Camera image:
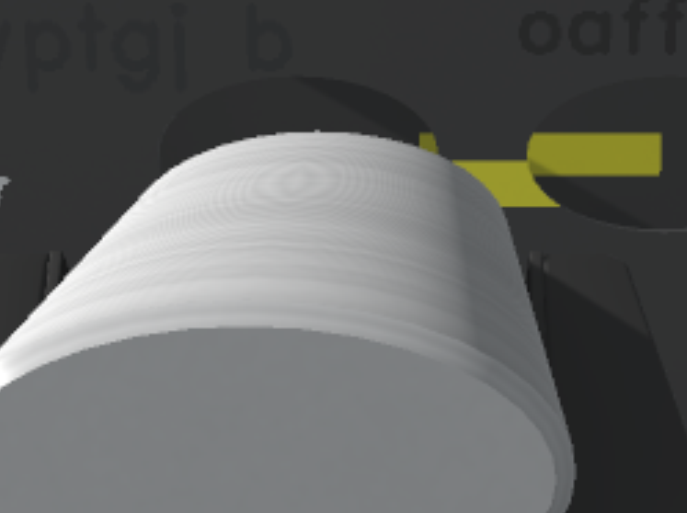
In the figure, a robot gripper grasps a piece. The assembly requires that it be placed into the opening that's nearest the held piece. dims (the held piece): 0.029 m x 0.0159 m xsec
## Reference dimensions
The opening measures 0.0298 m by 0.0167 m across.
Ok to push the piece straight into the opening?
Not yet. Move the piece 5 mm left and 1 mm down in the image. Then push it straight in.
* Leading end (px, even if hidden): (319, 232)
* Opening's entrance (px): (297, 155)
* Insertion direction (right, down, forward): [0.00, -0.25, 0.97]
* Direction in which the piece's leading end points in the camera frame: [0.00, -0.25, 0.97]
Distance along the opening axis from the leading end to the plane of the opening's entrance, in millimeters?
Hard to tell from nearly end-on: roughly 35 to 54 mm. A look from the side would settle it.
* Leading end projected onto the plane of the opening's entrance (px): (345, 143)
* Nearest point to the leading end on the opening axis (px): (254, 248)
